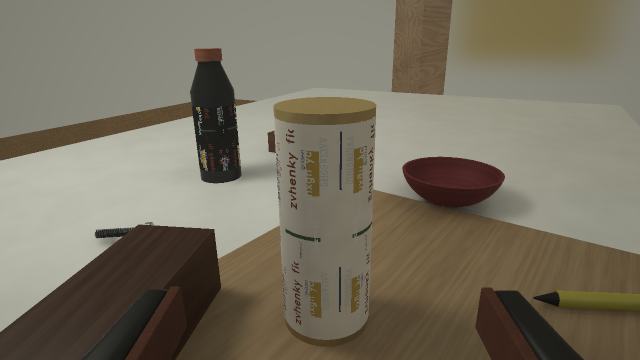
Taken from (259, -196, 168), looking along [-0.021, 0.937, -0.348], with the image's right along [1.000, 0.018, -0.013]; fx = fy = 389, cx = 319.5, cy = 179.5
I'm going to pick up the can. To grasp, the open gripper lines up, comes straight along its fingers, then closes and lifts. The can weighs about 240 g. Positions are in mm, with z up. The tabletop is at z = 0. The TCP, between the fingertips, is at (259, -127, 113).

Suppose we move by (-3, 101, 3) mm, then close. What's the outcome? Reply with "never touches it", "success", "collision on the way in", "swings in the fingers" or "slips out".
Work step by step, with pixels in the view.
Open fingertips: (252, 157) and (391, 156)
Their height above the table: 116 mm
Way in: clear.
Between the pads: nothing. They close 6 mm short of it.
Answer: never touches it

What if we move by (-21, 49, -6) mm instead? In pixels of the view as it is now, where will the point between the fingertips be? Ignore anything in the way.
(267, 227)

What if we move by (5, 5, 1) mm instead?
(350, 286)

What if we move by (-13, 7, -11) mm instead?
(276, 326)

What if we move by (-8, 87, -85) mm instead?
(313, 332)

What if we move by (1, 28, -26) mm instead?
(333, 316)
